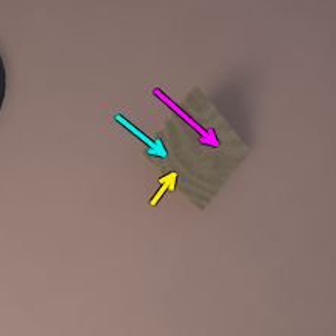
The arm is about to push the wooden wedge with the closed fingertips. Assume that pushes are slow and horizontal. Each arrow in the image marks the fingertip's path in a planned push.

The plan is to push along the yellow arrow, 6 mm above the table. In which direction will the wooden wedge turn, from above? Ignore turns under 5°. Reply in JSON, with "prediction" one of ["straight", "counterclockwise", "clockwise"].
{"prediction": "straight"}
